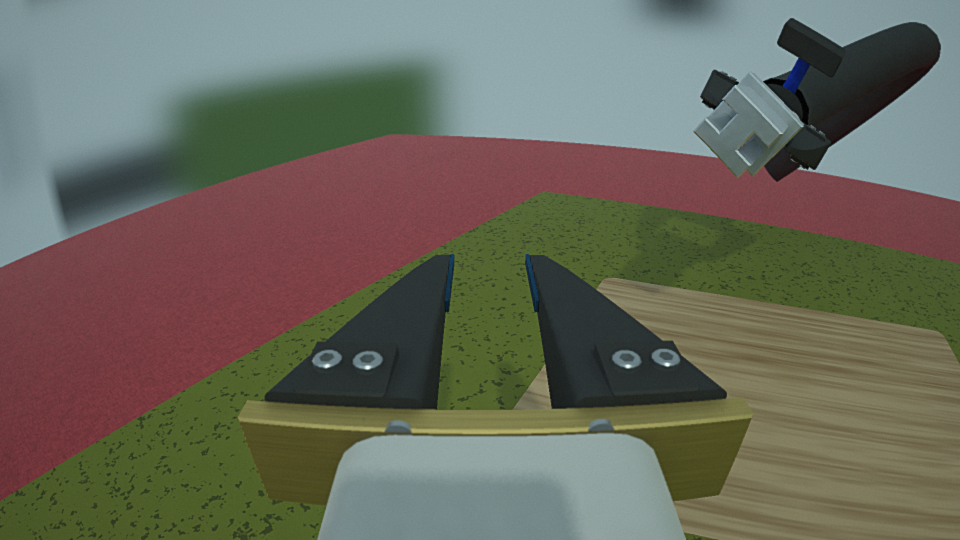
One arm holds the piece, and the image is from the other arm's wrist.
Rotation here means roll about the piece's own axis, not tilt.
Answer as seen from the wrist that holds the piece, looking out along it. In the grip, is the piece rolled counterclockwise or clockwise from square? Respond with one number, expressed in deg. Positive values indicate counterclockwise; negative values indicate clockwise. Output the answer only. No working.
15
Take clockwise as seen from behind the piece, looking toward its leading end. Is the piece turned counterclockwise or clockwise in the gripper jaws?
Counterclockwise
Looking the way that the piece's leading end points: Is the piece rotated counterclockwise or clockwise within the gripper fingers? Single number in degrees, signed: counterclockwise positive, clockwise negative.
15
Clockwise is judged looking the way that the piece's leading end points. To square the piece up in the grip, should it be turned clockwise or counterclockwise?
Clockwise
